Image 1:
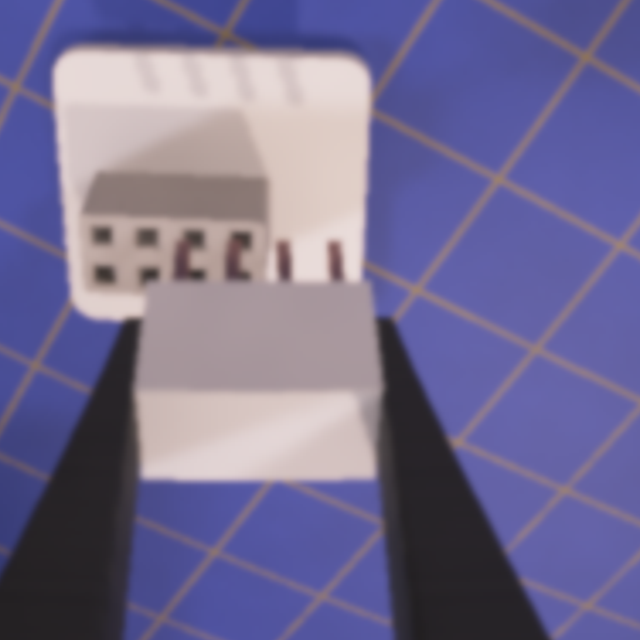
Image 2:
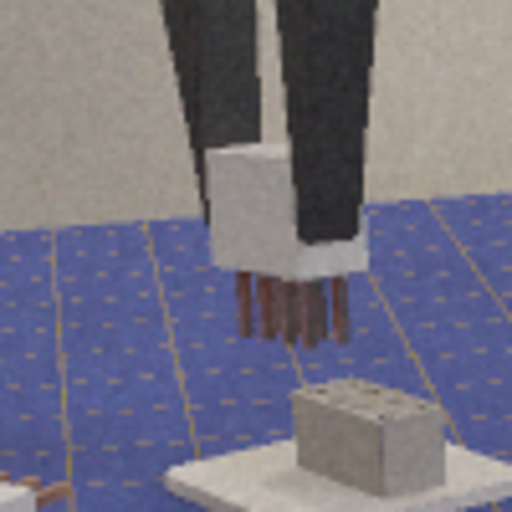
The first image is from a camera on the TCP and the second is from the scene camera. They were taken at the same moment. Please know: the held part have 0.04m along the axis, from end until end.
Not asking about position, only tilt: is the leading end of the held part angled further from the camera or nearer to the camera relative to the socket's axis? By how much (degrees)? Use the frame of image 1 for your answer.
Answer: Nearer, 3°
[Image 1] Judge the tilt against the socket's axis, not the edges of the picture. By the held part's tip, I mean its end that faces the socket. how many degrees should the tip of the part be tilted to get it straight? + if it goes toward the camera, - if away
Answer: -3°
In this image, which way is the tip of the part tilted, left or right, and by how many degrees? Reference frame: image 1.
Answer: Left, 5 degrees
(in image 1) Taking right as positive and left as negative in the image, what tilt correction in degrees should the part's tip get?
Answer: 5°
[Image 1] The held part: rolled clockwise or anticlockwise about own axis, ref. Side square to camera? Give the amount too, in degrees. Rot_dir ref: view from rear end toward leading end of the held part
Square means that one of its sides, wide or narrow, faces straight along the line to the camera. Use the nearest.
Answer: 0°
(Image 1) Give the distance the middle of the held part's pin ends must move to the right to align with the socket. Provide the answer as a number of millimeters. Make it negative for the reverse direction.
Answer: -14.5
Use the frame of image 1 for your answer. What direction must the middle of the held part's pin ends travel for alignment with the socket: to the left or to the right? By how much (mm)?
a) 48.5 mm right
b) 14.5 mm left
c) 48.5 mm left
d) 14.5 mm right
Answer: b
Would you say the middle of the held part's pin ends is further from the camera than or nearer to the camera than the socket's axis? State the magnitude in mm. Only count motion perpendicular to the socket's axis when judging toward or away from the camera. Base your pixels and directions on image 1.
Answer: Nearer, 8.5 mm
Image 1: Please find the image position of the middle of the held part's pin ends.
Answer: (258,267)
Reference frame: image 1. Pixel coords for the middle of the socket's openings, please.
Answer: (171,258)
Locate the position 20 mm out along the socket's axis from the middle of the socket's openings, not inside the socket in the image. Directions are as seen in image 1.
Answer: (155,326)
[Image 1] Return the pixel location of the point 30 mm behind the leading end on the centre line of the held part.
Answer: (258,391)
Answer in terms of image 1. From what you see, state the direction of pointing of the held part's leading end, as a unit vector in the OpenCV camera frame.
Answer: [0.00, -0.51, 0.86]
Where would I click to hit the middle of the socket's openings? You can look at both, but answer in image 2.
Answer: (365,399)
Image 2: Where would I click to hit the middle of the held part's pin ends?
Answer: (294,340)
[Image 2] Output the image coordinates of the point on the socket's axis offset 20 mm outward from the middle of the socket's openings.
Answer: (357,302)
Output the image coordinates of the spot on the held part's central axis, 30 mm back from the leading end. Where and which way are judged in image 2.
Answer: (284,195)
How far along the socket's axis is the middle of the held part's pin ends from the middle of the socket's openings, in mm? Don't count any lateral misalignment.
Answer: 10.5 mm
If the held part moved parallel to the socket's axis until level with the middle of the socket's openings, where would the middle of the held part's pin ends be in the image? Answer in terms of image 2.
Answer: (298,389)
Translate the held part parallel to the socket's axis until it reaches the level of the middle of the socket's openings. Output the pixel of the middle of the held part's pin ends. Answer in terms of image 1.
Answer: (263,233)
